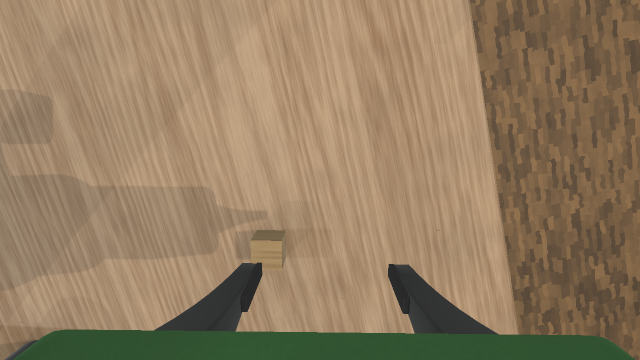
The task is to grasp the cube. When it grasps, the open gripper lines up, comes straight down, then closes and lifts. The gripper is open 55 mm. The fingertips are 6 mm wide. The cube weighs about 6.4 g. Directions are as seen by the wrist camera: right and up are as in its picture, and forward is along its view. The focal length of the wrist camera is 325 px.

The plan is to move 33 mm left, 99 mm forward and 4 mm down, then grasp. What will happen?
It's held firmly, and lifts cleanly.

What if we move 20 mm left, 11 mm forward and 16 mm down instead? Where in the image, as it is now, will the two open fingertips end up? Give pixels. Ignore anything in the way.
(224, 295) and (341, 296)

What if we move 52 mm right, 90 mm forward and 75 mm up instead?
(356, 129) and (434, 129)

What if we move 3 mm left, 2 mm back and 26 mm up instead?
(254, 210) and (381, 211)

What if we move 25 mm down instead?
(262, 326) and (387, 327)

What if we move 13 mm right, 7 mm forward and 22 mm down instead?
(292, 312) and (412, 314)

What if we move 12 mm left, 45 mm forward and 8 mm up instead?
(255, 234) and (351, 234)

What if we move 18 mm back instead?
(253, 281) and (397, 283)

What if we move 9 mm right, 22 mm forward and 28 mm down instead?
(287, 312) and (395, 314)
